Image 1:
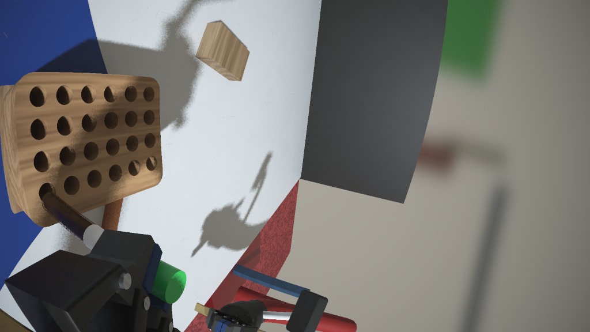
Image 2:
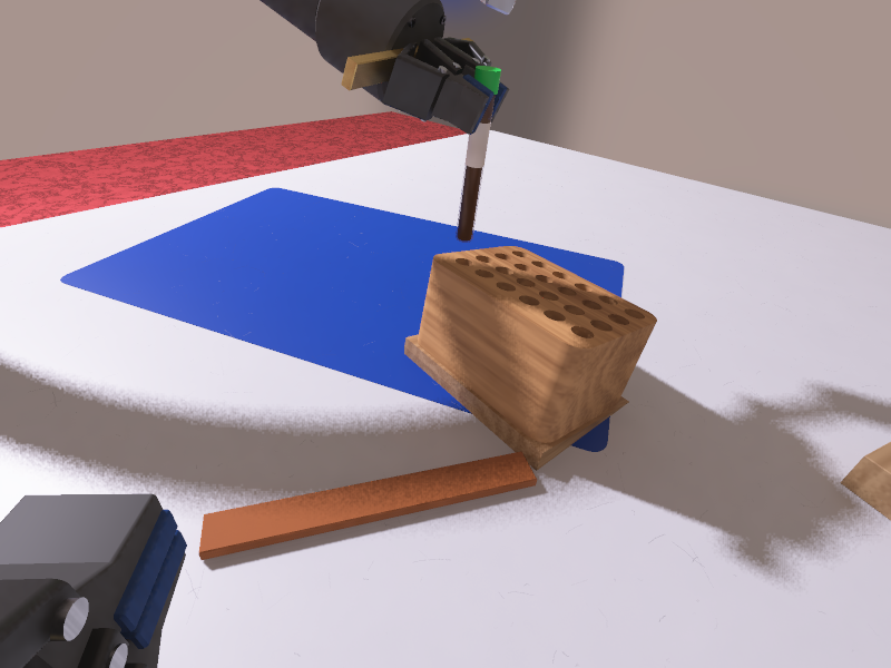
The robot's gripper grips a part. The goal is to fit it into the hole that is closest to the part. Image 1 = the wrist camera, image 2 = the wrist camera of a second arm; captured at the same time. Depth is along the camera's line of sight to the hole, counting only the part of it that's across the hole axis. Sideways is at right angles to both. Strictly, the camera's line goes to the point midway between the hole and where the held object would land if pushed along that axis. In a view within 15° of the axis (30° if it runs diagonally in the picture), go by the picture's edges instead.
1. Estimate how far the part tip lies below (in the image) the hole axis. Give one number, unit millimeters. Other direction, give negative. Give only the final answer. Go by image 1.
+3.8
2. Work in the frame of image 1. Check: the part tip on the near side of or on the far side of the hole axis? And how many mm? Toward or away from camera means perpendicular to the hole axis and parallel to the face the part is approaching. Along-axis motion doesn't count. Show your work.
Image 1: tip at (49, 200), hole at (47, 193)
Image 2: tip at (463, 238), hole at (464, 261)
Let g be the gap along the axis, d the offset away from image 1's camera, and s the offset downward in image 1
s ≈ 3.8 mm
In image 1 it looks 2.9 mm out along the axis: 0.34 g + 0.94 d - 0.03 s = 2.9
In image 2 it looks 15.1 mm out along the axis: 0.94 g - 0.35 d - 0.03 s = 15.1
Solving: g = 15.3 mm, d = -2.3 mm
So: 2.3 mm to the near side
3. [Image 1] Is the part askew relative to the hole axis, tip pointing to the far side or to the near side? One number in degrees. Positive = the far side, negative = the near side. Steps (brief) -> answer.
If it were straight, the part would be seen about 21° from end-on
It's seen about 31° from end-on
Its back end leans 31 - 21 = 10° to the far side, so its tip points to the near side
So: -10
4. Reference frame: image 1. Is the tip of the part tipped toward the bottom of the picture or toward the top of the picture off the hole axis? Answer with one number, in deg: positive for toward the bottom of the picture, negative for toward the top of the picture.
-5
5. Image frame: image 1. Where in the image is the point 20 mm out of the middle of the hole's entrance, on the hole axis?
(56, 198)
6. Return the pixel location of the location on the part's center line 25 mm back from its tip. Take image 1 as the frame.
(67, 216)
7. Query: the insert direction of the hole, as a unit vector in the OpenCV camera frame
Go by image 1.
[-0.95, -0.08, 0.29]
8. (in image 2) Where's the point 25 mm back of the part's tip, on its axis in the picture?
(468, 204)
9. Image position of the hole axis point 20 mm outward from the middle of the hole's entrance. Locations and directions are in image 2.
(470, 234)
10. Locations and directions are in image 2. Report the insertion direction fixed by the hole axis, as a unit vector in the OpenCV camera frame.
[-0.19, 0.85, 0.48]
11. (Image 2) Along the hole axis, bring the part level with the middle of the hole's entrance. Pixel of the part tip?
(459, 259)
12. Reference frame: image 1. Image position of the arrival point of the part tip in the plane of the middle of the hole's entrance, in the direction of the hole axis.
(42, 196)
